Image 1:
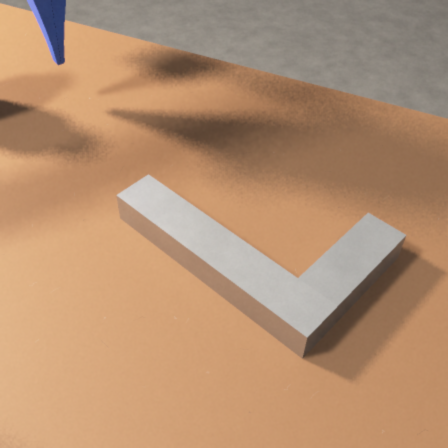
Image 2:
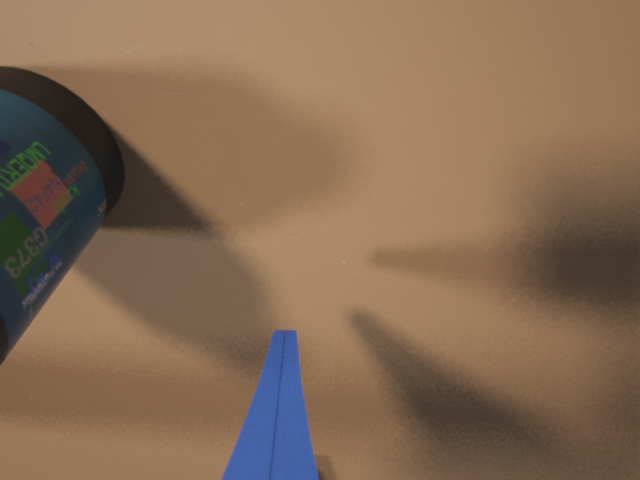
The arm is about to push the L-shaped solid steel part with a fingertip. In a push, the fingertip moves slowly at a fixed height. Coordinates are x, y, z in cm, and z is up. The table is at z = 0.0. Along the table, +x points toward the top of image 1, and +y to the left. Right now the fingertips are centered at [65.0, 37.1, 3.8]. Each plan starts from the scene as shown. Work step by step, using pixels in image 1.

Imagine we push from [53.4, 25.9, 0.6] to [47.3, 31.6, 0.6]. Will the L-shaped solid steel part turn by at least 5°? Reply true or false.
Center of mass: [260, 260]
Path: [197, 197] to [102, 265]
Looking along the push, its line passes 7.1 cm right of the center of mass.
Pushing on the right turns it counterclockwise.
Answer: true

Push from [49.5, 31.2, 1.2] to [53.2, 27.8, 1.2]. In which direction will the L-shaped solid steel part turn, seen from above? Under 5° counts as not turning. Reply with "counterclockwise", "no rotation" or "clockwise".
Center of mass: [260, 260]
Path: [111, 232] to [168, 193]
Looking along the push, its line passes 8.4 cm left of the center of mass.
Pushing on the left turns it clockwise.
Answer: clockwise
